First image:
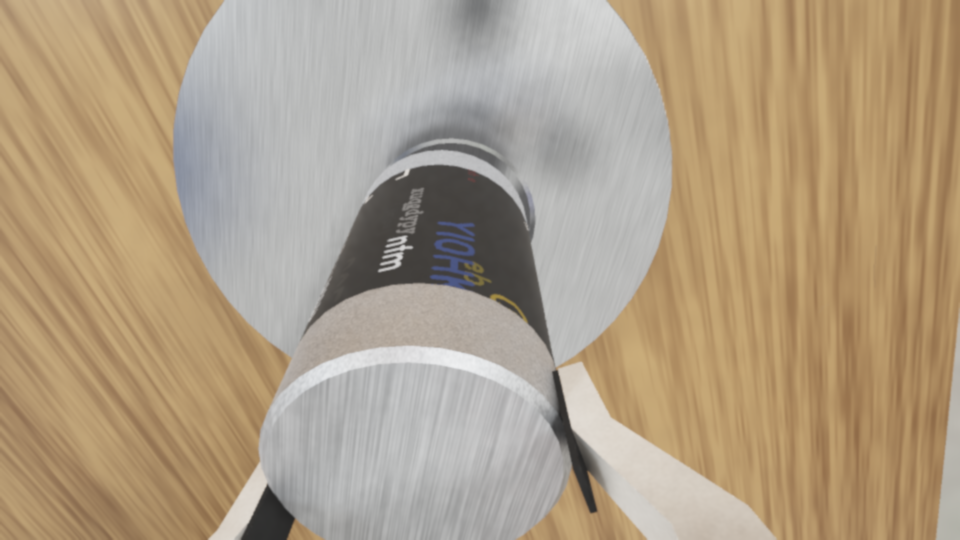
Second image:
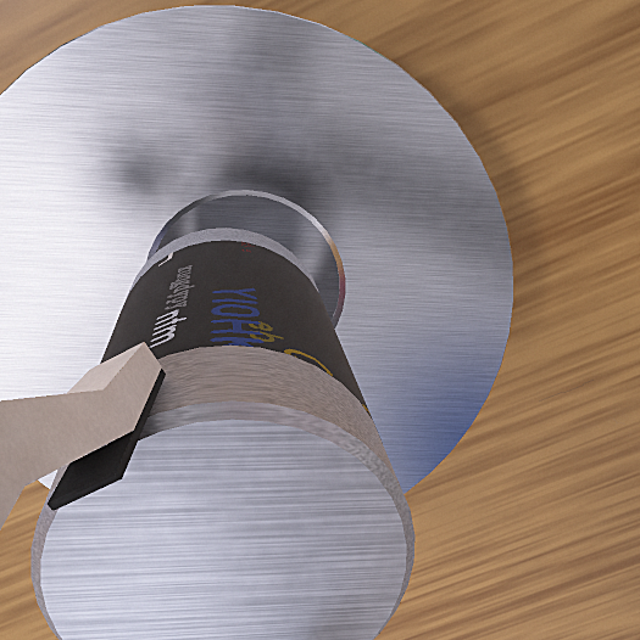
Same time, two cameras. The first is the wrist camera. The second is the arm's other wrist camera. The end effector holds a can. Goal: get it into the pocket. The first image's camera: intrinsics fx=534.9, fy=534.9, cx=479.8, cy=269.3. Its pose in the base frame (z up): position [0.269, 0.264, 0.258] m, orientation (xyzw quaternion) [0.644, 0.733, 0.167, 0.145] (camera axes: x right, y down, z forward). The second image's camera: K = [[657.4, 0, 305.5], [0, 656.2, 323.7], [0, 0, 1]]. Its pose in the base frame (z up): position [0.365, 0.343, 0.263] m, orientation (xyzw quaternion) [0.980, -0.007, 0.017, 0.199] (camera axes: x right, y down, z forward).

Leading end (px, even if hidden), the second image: (225, 322)
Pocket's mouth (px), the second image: (245, 290)
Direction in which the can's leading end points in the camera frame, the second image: [-0.12, -0.37, 0.92]
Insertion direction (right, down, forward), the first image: [0.00, -0.43, 0.90]
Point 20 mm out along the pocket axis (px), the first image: (450, 240)

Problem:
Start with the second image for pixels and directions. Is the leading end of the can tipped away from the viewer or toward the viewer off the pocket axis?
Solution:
Away

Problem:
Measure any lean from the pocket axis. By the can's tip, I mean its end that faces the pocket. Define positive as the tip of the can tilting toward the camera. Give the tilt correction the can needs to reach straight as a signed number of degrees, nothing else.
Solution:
2
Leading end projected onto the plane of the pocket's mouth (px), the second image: (230, 298)

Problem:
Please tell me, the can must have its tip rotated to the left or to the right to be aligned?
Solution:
To the right.

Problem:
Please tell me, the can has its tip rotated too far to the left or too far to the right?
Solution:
Too far to the left.

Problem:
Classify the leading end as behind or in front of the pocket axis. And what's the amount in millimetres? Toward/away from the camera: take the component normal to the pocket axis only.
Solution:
4 mm behind
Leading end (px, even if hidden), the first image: (444, 228)
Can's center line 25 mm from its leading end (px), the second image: (226, 353)
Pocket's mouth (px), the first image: (452, 222)
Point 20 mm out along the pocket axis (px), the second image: (242, 311)

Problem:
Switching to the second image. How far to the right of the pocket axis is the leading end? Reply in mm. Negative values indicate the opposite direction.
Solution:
-5

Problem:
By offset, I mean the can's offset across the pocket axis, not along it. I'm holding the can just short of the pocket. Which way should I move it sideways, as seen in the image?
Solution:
Right.
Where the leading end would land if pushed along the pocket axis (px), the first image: (447, 209)
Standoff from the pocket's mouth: 23 mm

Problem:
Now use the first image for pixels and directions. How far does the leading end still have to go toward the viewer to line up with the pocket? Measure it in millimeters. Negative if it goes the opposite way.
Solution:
-5

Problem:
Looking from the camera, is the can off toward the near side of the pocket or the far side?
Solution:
Near side
